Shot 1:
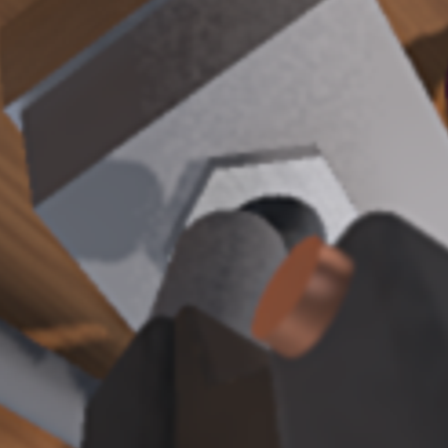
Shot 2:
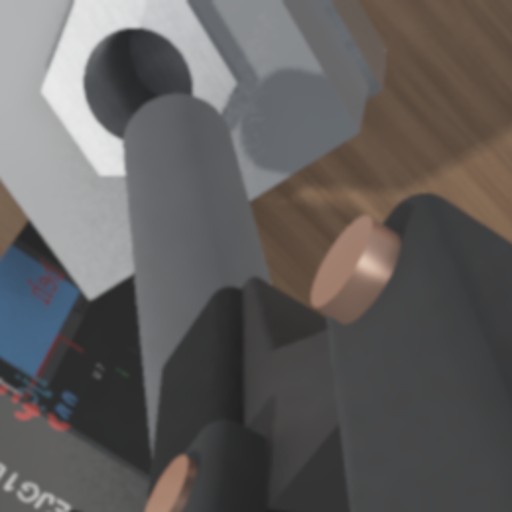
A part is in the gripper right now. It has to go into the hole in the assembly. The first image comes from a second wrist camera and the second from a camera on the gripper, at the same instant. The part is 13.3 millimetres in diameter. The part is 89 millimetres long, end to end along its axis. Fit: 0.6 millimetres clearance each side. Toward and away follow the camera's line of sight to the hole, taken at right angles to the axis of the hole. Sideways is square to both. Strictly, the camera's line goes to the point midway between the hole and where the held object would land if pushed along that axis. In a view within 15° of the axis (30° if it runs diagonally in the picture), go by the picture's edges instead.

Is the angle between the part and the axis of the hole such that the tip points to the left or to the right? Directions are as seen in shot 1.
Right
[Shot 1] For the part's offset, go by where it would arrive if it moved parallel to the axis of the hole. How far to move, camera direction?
6.9 mm away from the camera.
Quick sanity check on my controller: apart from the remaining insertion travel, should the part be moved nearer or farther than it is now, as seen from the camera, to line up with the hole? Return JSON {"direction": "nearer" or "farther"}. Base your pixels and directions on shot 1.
{"direction": "farther"}
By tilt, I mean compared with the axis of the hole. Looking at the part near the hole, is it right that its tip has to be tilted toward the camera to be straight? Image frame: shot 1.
Yes
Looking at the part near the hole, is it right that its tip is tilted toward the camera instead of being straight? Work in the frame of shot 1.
No
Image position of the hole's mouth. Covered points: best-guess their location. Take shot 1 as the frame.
(269, 249)
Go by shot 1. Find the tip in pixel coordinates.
(229, 266)
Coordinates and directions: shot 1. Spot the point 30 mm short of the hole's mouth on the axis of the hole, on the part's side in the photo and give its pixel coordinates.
(327, 384)
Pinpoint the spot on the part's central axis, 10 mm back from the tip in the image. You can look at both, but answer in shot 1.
(222, 296)
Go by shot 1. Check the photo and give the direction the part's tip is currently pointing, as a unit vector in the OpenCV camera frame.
[0.12, -0.49, 0.86]
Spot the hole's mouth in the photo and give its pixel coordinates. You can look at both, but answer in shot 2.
(137, 87)
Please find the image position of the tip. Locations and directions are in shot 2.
(177, 147)
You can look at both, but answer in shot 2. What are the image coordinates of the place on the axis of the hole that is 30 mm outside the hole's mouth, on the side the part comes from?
(76, 143)
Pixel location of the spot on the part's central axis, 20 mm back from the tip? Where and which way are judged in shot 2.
(192, 227)
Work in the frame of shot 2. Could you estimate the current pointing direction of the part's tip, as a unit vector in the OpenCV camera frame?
[-0.12, -0.65, 0.75]
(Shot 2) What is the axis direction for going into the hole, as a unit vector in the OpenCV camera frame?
[0.14, -0.50, 0.86]
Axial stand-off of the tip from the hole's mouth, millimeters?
11.8 mm
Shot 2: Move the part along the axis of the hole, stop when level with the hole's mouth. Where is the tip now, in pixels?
(194, 125)
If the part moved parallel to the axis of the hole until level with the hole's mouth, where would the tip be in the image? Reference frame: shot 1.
(212, 219)
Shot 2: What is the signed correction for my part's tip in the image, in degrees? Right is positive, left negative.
15°
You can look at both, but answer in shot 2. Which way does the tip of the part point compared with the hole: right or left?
Left
